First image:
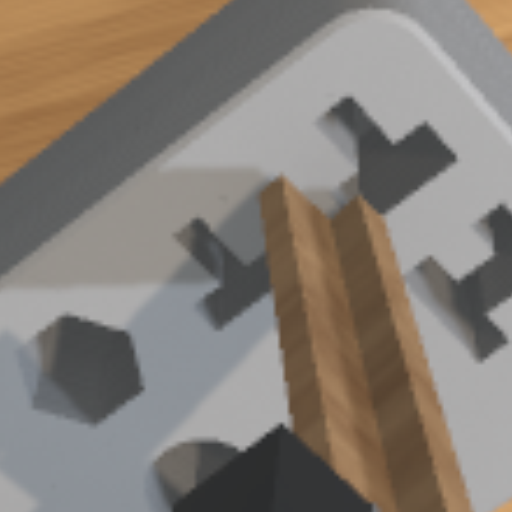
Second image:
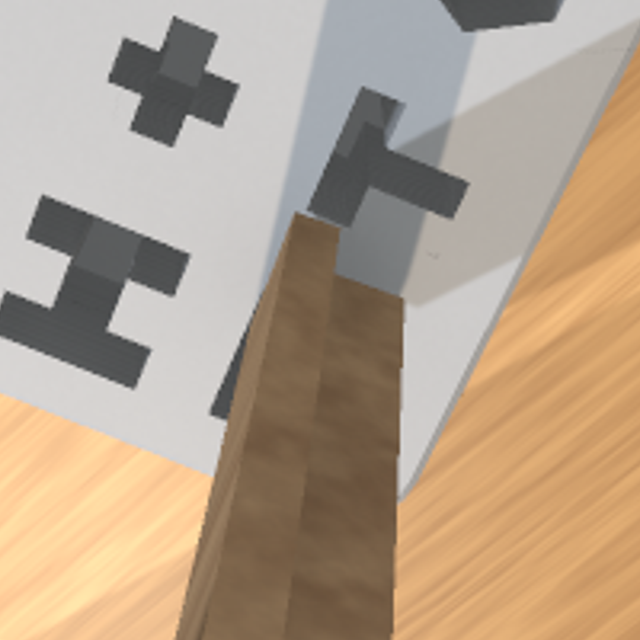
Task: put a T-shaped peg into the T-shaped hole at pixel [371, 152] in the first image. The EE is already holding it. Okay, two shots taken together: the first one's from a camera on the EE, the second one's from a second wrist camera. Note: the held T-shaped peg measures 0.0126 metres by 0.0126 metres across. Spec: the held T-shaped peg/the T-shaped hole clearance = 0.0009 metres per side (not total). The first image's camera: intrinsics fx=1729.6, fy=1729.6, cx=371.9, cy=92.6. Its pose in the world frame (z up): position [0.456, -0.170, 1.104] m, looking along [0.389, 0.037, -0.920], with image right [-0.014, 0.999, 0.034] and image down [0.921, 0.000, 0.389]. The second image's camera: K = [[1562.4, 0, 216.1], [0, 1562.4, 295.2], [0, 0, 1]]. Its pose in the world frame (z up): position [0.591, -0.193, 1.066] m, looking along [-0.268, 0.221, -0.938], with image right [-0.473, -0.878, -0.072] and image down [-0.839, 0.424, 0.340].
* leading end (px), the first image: (307, 217)
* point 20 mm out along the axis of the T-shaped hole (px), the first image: (377, 233)
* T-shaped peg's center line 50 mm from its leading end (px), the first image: (354, 451)
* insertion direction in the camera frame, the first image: [-0.03, -0.39, 0.92]
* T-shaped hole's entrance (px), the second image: (303, 379)
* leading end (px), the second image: (335, 289)
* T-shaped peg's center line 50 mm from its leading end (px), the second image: (293, 600)
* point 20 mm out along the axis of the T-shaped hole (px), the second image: (298, 470)
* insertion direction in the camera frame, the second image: [0.07, -0.34, 0.94]
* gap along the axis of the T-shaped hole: 1.7 mm
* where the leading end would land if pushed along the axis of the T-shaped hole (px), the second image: (335, 283)
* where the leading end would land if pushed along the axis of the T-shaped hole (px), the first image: (307, 210)
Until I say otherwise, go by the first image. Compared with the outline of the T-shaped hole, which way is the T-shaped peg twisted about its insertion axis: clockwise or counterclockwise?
It's twisted counterclockwise.
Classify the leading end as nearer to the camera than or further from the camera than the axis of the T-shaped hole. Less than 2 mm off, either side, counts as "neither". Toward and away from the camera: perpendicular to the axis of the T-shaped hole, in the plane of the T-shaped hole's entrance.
further
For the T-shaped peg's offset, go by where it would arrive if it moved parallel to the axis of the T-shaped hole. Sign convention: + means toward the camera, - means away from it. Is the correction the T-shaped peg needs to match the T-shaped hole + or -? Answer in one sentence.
The correction is +.
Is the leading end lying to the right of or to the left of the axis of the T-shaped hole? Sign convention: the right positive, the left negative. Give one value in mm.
-7.6
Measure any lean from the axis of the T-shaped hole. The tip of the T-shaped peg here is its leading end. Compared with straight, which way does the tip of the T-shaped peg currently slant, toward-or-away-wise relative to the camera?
Away from the camera
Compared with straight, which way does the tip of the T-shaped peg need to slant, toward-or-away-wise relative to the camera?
Toward the camera
